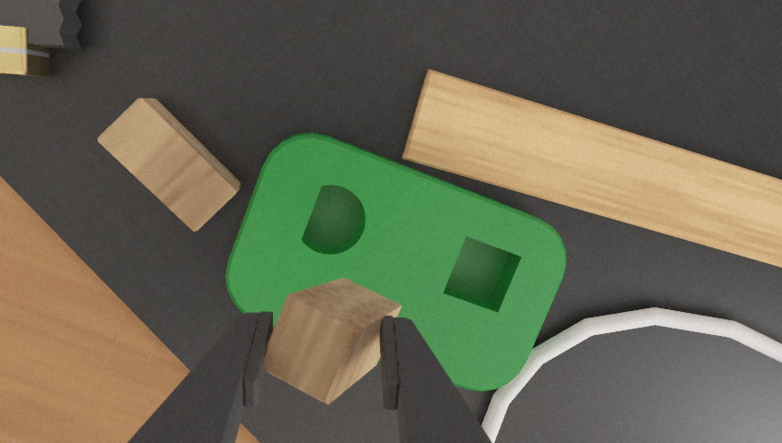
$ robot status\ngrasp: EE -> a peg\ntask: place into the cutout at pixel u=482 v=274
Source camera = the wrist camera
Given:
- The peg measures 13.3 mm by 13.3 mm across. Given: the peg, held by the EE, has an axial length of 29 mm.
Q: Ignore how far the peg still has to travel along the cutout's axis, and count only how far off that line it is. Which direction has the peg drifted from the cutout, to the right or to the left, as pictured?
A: It has drifted to the left.
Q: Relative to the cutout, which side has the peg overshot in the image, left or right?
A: Left
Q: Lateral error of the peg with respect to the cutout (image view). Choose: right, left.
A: Left
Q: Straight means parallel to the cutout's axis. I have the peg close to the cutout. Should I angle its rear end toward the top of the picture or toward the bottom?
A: Bottom
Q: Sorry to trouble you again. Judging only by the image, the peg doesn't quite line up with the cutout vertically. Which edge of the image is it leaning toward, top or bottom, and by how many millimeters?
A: Bottom, 2 mm
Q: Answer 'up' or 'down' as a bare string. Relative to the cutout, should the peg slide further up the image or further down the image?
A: up
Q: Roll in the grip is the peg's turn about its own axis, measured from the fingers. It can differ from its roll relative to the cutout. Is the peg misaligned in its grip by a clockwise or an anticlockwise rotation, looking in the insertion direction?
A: Clockwise
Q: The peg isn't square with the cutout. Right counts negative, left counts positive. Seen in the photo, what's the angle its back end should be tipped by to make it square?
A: -22.4°
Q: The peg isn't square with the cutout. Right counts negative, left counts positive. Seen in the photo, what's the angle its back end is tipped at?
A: 22.4°
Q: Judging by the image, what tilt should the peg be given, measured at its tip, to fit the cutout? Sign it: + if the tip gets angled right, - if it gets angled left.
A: -22.4°
